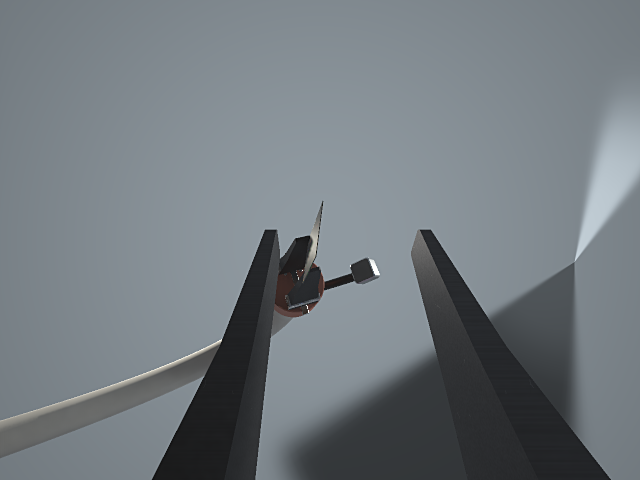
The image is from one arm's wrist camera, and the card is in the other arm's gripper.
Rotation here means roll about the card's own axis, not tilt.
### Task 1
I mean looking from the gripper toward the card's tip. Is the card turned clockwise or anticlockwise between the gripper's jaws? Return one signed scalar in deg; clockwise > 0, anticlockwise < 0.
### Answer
-25
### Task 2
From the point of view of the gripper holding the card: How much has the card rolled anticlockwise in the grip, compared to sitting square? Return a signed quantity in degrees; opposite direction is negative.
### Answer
25
